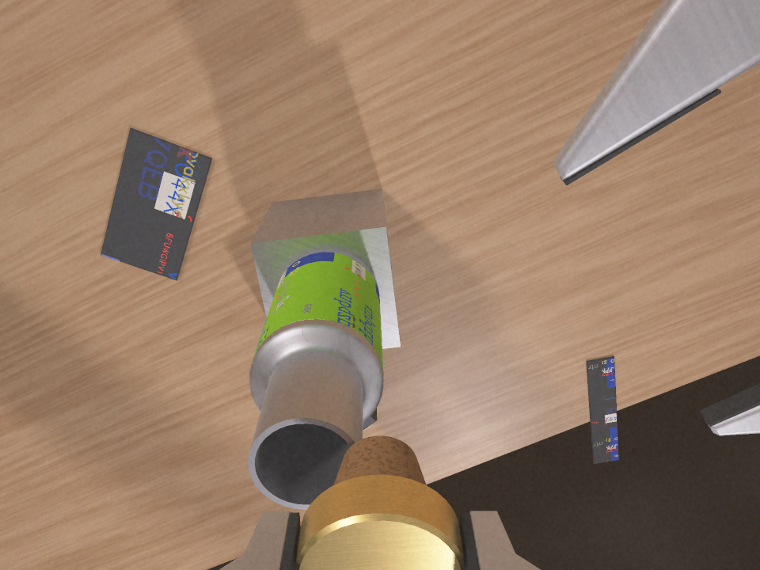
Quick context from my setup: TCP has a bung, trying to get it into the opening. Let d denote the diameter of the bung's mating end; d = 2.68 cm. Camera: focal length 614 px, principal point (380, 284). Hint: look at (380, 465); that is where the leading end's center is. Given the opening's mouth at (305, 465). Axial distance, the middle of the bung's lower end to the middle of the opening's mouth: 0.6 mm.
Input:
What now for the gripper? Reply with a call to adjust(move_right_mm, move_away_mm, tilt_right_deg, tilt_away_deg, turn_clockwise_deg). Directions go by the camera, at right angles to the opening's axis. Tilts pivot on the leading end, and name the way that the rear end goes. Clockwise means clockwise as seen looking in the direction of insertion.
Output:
adjust(-20.1, 1.4, 1, -2, 0)
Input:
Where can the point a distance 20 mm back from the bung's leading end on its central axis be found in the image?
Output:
(380, 523)
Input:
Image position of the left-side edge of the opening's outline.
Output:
(254, 463)
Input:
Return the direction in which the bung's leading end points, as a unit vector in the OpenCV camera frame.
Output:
[0.00, -0.43, 0.90]
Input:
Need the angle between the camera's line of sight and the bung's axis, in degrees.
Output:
42°
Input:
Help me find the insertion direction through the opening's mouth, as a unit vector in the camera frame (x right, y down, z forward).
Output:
[-0.02, -0.39, 0.92]
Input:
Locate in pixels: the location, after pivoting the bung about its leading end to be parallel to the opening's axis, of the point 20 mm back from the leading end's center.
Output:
(381, 521)
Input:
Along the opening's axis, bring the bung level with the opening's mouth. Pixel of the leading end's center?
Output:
(379, 464)
